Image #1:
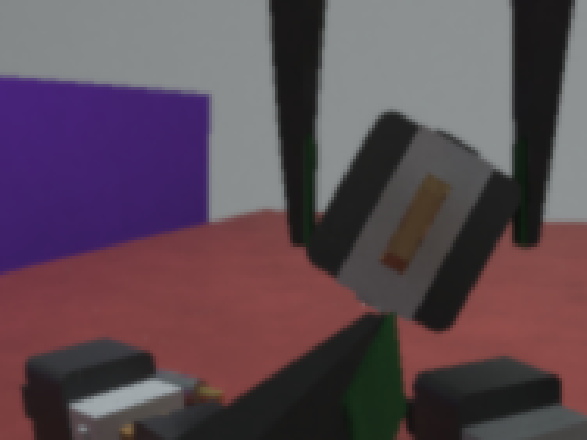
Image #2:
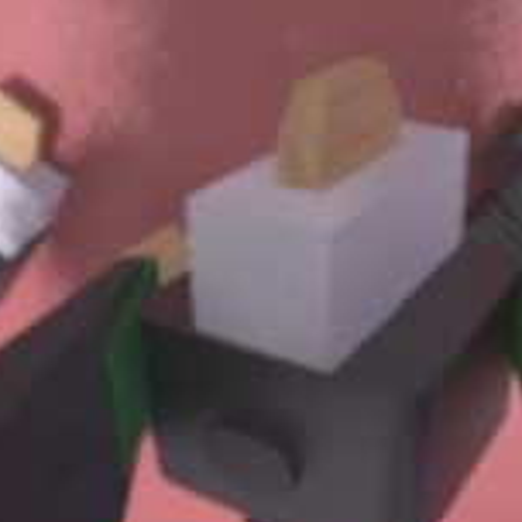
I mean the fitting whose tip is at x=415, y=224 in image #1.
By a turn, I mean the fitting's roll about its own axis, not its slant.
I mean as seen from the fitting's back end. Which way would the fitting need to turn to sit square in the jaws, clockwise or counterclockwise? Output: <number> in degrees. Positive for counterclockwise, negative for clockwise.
-29
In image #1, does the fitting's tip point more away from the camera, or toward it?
Toward
